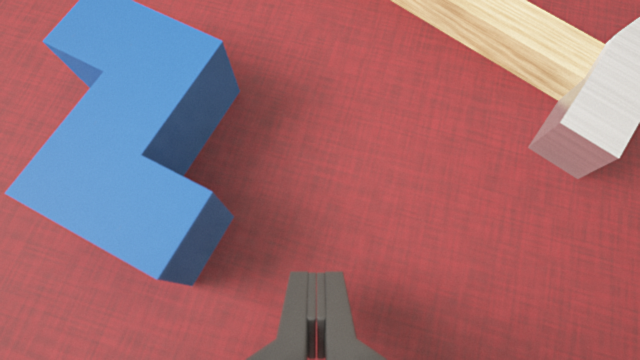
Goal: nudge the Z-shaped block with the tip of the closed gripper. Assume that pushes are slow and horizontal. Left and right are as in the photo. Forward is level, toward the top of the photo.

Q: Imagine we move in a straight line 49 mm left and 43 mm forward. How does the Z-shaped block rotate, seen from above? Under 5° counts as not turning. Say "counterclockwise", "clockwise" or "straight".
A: straight
